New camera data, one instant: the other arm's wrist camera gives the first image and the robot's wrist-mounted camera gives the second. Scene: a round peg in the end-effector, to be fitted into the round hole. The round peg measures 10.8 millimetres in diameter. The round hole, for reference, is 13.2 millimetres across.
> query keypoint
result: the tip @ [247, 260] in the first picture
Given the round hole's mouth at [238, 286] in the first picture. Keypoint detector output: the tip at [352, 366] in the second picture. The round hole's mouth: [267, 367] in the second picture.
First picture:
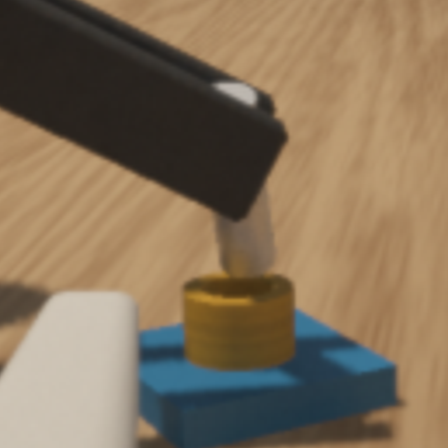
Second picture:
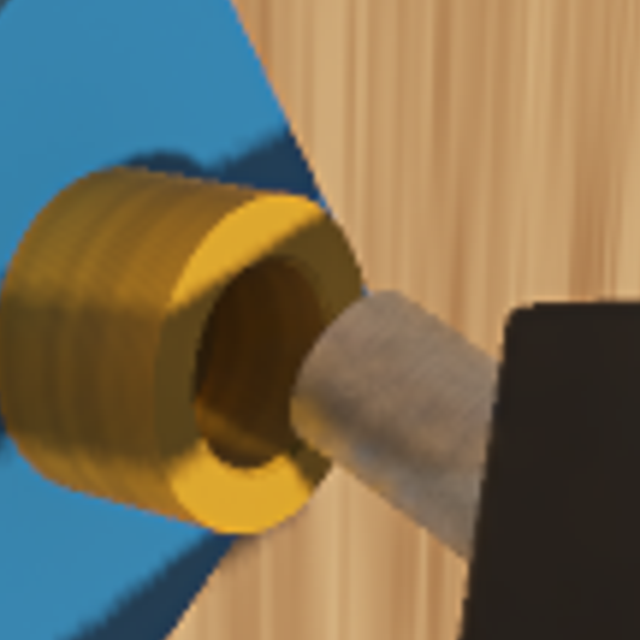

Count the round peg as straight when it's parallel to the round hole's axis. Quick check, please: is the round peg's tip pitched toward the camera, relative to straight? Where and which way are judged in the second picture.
Yes

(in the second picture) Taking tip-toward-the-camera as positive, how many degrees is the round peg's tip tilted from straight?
6 degrees

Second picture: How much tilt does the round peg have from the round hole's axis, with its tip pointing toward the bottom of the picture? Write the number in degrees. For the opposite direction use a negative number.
-21

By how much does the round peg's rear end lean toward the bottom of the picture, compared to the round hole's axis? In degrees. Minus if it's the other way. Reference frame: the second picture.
21

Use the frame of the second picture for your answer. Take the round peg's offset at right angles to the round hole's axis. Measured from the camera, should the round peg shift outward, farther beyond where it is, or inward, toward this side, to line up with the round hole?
Inward

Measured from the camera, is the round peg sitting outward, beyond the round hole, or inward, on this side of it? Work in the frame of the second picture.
Outward

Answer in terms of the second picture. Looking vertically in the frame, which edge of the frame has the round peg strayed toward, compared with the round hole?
The top edge

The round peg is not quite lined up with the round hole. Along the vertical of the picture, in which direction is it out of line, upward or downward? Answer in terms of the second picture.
Upward
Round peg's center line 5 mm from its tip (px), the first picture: [244, 238]
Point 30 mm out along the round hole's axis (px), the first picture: [233, 131]
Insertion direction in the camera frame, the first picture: [0.01, 0.97, 0.22]
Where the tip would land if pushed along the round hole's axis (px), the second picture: [286, 351]
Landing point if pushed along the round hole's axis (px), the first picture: [248, 286]

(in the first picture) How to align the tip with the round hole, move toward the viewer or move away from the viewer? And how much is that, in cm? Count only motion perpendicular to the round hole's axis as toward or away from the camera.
Toward, 0.03 cm
